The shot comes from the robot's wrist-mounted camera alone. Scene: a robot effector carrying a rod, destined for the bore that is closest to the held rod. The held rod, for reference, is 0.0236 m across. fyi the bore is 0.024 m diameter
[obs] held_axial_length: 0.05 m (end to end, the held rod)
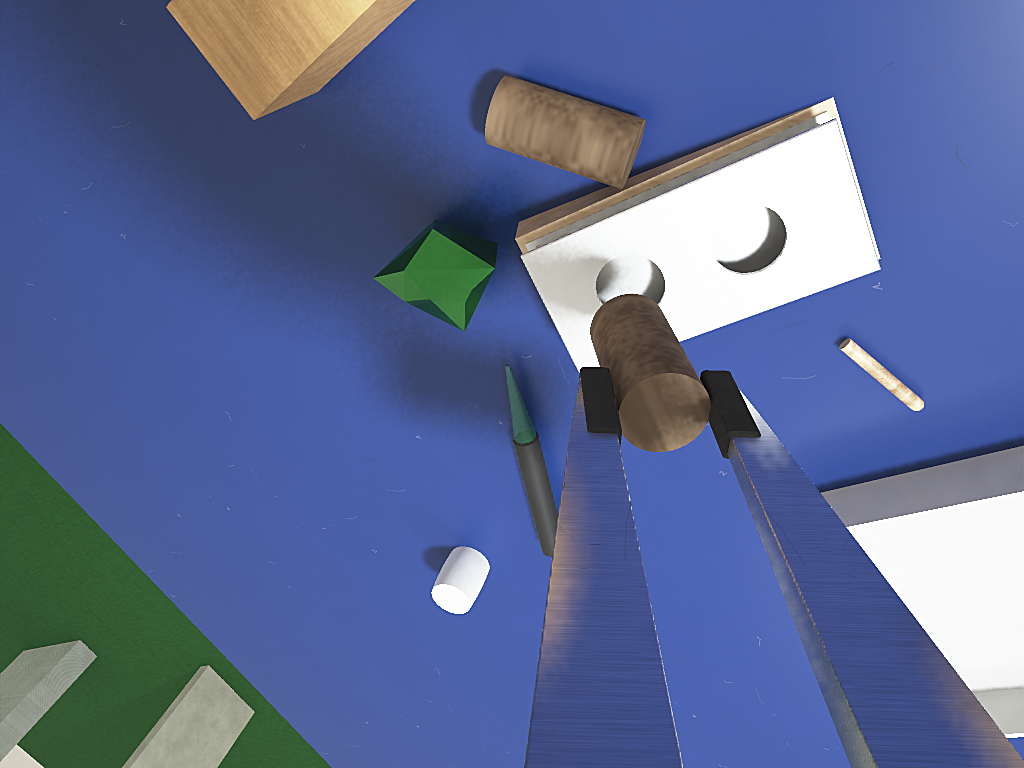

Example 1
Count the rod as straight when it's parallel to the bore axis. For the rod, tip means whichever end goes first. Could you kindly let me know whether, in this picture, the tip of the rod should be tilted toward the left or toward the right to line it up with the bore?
The tip should be tilted toward the right.
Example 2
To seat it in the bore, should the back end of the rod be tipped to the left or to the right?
left
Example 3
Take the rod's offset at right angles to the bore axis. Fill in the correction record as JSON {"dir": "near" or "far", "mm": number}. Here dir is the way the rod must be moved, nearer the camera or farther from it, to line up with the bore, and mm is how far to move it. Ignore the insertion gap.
{"dir": "near", "mm": 1}
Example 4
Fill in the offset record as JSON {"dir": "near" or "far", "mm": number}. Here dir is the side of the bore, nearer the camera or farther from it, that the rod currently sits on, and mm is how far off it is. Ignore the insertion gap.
{"dir": "far", "mm": 1}
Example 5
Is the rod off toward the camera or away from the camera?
away from the camera
